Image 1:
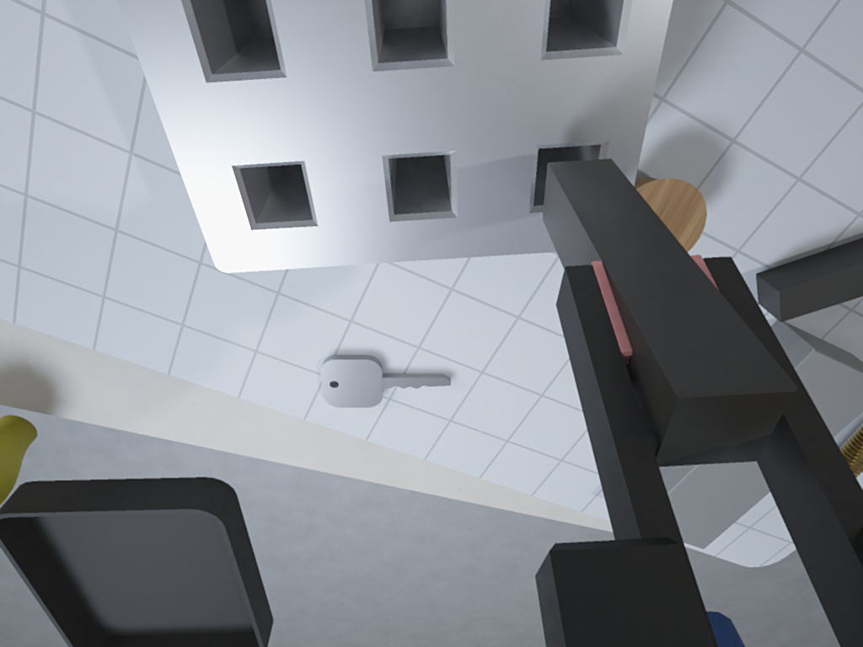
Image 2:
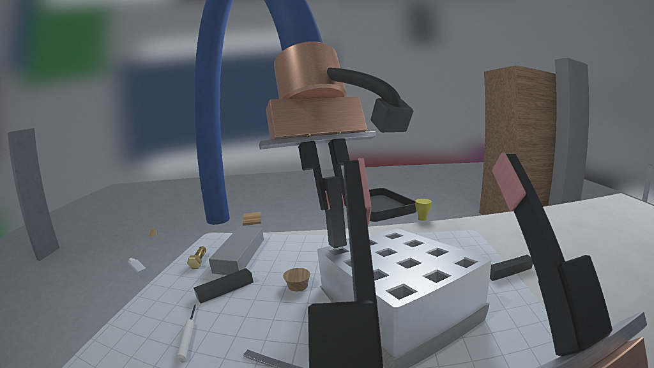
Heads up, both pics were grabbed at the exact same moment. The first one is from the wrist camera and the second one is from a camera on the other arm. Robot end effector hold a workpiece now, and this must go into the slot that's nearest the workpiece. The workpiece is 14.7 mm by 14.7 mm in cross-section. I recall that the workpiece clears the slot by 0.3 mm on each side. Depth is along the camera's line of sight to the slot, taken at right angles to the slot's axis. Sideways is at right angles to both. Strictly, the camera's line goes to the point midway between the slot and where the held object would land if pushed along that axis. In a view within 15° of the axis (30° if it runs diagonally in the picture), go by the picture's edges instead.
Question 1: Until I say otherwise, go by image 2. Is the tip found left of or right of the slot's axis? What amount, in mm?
0.2 mm left

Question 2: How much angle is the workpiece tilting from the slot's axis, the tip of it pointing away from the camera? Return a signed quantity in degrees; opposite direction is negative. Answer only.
0
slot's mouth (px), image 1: x=567, y=178
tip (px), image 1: x=575, y=189
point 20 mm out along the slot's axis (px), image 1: x=589, y=215
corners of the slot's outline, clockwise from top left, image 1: x=539, y=150, x=602, y=146, x=593, y=204, x=534, y=208
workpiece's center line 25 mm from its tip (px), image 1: x=606, y=242
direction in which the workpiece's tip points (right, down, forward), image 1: [-0.03, -0.62, 0.78]
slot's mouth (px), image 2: x=338, y=251
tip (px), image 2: x=337, y=245
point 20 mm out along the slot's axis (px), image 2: x=336, y=233
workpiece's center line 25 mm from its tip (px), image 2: x=335, y=222
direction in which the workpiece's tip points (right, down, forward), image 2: [0.10, 0.99, 0.12]
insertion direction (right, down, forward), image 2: [0.10, 0.99, 0.12]
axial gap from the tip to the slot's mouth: 6.9 mm
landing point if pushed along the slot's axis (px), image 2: x=338, y=251
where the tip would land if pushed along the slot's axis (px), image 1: x=568, y=177
